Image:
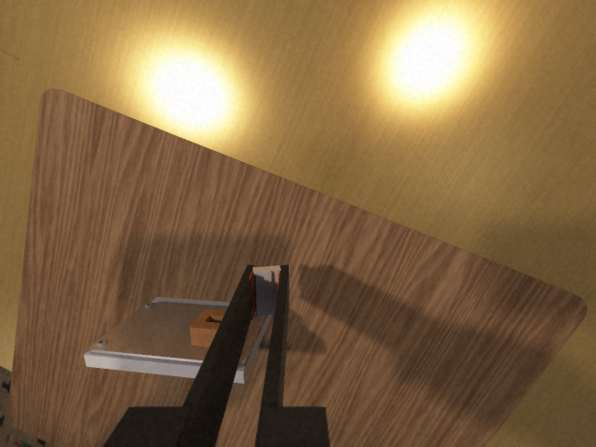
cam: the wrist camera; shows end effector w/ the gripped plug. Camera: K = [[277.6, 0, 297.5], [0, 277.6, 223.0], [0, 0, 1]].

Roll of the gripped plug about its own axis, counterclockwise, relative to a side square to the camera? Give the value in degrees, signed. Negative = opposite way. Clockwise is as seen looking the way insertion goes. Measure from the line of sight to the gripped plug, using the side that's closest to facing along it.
6
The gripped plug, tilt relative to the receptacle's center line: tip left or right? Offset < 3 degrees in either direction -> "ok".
ok
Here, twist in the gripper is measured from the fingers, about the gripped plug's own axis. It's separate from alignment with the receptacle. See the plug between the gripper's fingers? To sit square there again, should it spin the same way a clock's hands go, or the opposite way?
It should spin the same way as a clock's hands, by 13°.
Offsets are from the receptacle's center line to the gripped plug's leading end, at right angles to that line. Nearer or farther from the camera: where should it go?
farther
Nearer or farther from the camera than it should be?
nearer
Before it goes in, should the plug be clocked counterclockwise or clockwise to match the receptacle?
clockwise
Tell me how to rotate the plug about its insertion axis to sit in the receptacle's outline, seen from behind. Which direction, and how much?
Clockwise, 20 degrees
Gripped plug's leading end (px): (267, 312)
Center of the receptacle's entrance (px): (217, 319)
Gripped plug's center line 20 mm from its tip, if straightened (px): (266, 277)
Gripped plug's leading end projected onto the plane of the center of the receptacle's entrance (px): (268, 324)
